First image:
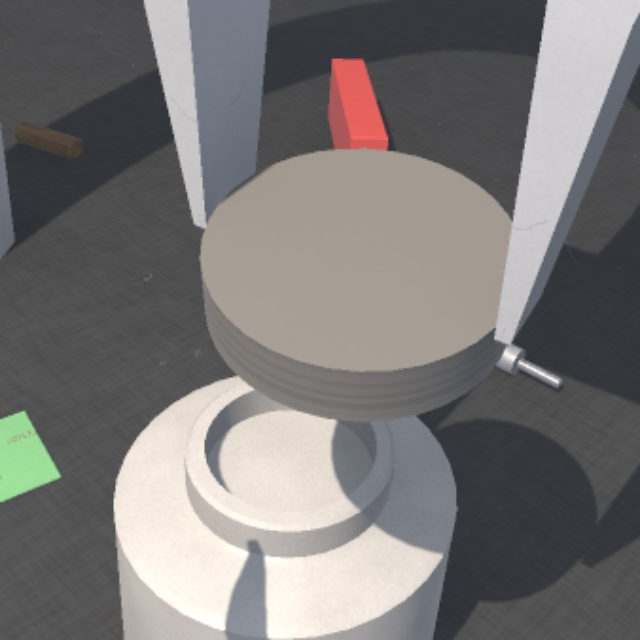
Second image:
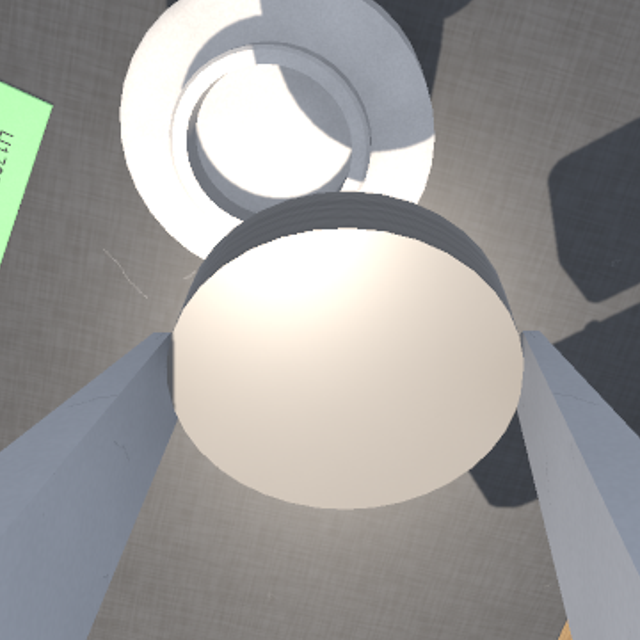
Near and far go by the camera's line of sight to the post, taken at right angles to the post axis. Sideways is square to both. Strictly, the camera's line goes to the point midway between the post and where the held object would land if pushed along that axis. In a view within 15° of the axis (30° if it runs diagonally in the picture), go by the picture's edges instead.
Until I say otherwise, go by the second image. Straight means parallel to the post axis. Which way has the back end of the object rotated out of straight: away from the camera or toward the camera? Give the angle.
Away from the camera, 8°

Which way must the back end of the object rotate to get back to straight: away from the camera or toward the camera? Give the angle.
Toward the camera, 8°

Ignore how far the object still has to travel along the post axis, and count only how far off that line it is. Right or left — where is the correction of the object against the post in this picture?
Left

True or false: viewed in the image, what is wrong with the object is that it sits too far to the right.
True

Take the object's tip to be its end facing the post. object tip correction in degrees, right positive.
6

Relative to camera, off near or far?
Far

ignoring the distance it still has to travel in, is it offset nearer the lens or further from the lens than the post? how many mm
further from the lens, 8.7 mm
